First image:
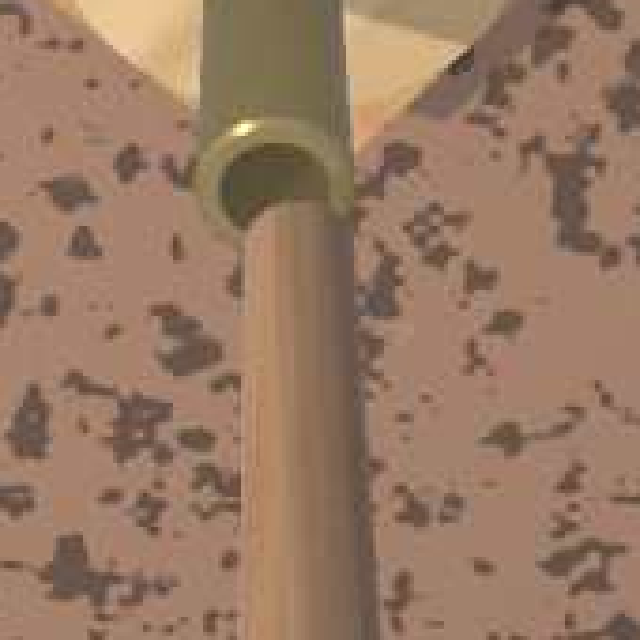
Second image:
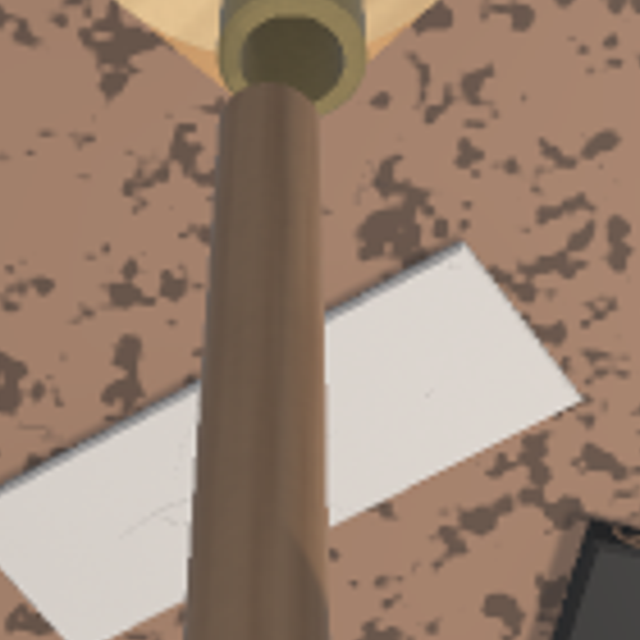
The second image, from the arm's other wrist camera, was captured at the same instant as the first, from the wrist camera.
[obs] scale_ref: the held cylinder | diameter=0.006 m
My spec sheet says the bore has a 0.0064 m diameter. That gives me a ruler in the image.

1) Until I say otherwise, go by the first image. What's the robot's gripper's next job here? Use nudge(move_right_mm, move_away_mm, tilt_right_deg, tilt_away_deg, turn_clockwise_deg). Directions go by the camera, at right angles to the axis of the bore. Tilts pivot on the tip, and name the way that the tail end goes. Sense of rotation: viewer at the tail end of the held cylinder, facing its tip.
nudge(-1.3, 0.6, 0, 0, 0)
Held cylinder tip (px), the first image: [299, 247]
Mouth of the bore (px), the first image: [274, 191]
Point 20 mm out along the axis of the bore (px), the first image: [277, 436]
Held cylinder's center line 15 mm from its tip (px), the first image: [304, 442]
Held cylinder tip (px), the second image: [269, 127]
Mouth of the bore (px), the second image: [292, 60]
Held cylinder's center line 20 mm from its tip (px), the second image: [263, 370]
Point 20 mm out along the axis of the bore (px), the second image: [290, 277]
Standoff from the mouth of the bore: 6.1 mm
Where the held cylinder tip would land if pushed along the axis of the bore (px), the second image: [271, 68]
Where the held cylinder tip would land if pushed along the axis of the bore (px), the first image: [297, 182]
